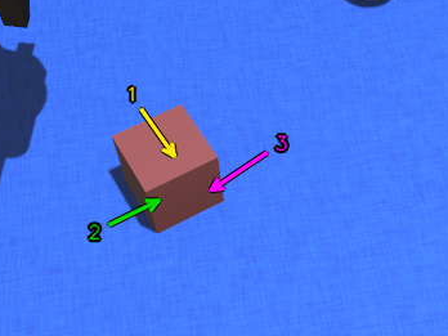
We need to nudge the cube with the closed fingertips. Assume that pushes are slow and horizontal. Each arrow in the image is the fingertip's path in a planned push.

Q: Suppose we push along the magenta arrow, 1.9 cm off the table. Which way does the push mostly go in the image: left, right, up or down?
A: left

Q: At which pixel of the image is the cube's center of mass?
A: (169, 169)

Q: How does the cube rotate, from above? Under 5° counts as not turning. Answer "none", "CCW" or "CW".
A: CW
